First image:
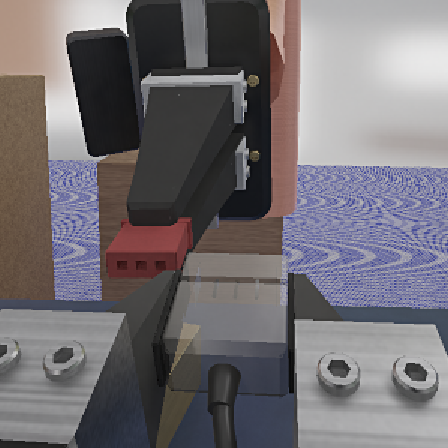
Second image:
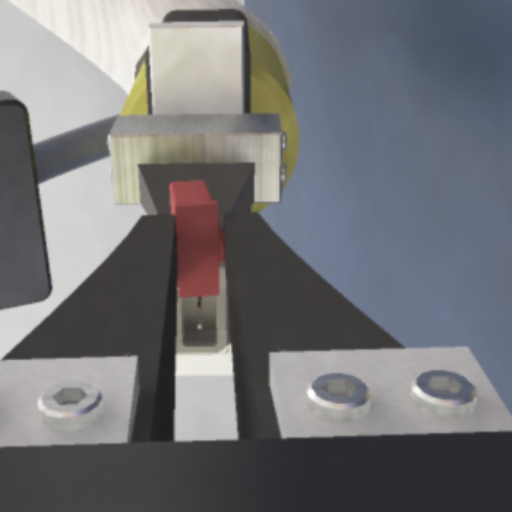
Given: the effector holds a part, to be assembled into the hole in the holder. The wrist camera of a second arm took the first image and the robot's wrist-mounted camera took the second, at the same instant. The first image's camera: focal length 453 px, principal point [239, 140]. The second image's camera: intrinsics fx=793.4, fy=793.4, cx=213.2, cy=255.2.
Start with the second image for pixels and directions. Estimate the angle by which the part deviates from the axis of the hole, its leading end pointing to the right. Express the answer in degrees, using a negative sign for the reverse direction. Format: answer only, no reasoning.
-8
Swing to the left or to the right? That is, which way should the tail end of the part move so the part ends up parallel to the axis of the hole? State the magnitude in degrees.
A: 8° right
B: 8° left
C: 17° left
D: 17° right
B
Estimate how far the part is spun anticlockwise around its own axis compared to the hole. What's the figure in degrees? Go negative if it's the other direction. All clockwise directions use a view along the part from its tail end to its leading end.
0
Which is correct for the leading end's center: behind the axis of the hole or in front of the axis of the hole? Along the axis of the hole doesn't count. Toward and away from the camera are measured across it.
In front
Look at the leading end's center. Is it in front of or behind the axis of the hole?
In front
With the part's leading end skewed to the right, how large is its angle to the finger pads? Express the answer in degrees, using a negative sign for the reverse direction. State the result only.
-6
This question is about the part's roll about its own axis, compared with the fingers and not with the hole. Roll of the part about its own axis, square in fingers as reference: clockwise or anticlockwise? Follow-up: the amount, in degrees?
0°
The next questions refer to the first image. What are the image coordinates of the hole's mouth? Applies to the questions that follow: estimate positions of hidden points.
[238, 275]
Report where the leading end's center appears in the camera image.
[141, 265]
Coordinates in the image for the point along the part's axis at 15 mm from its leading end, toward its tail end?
[157, 233]
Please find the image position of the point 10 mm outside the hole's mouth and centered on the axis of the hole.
[241, 246]
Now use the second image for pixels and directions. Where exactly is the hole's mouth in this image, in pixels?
[198, 312]
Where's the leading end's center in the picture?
[188, 219]
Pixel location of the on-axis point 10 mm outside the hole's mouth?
[196, 338]
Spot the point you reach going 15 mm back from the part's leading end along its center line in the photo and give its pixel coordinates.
[197, 249]
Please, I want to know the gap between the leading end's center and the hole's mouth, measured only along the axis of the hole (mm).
0.9 mm
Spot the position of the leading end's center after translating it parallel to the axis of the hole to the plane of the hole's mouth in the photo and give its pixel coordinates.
[189, 217]
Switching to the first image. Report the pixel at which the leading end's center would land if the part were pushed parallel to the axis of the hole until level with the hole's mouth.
[140, 268]
